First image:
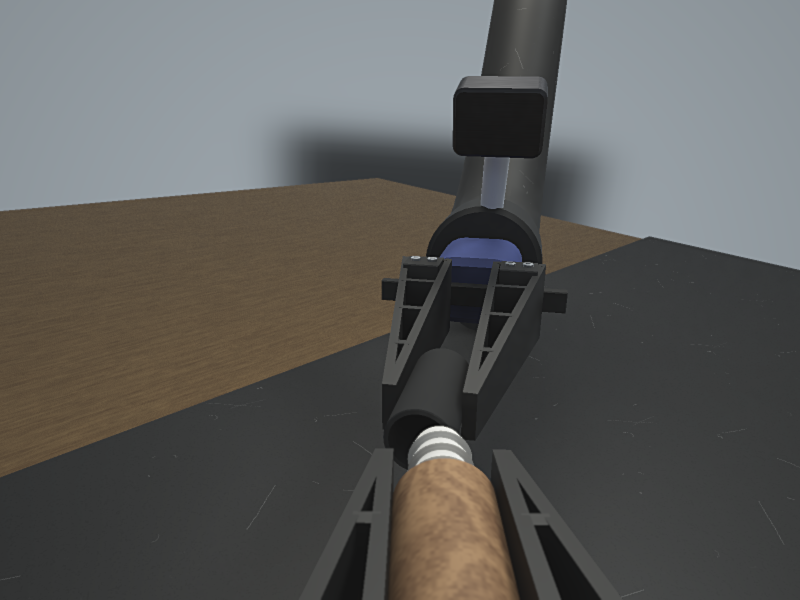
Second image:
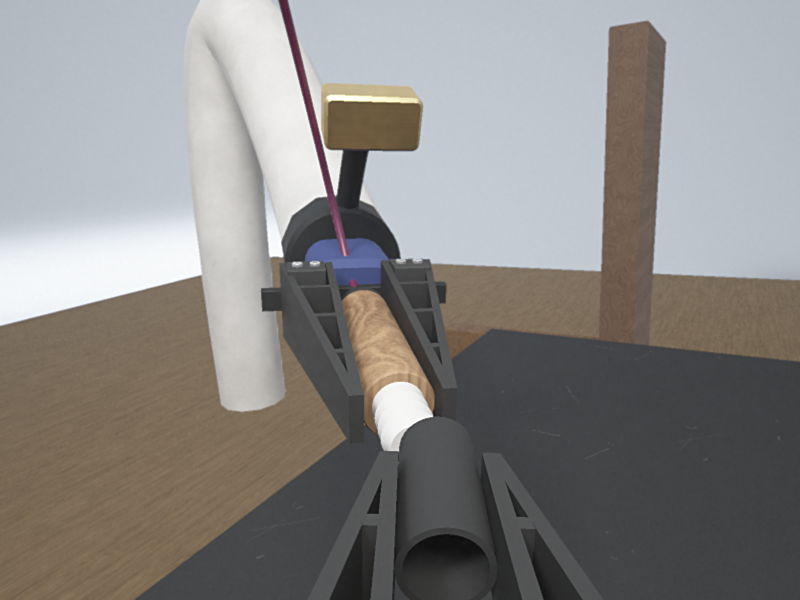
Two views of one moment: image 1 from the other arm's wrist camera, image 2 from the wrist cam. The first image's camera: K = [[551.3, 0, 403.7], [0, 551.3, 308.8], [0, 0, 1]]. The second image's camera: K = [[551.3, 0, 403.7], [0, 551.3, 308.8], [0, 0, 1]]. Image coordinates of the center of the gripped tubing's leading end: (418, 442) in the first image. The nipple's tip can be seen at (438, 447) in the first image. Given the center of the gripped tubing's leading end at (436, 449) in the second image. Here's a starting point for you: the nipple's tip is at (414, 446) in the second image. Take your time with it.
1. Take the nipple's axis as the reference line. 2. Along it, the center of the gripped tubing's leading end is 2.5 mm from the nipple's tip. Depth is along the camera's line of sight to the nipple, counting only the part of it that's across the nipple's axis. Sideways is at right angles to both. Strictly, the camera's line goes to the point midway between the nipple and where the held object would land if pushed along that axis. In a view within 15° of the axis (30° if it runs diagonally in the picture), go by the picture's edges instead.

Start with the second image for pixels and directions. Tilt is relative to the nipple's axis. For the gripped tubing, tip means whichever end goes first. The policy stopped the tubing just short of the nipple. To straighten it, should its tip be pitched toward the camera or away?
Its tip should be pitched toward the camera.

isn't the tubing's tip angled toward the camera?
no

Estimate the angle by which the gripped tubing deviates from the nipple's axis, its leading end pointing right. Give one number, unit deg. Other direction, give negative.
11

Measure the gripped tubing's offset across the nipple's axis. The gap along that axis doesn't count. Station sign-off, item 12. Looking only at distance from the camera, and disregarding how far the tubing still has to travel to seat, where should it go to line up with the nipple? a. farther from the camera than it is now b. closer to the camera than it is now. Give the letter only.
b

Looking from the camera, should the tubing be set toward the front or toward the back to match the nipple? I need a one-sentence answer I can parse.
It should be set toward the front.
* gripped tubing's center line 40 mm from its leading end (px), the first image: (441, 379)
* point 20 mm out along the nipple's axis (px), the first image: (435, 411)
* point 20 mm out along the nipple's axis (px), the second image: (432, 492)
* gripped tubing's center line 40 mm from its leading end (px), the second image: (444, 558)
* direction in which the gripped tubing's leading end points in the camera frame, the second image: [0.01, -0.30, 0.95]
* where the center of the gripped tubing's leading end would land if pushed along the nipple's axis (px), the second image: (433, 444)
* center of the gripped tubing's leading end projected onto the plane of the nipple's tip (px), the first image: (418, 447)
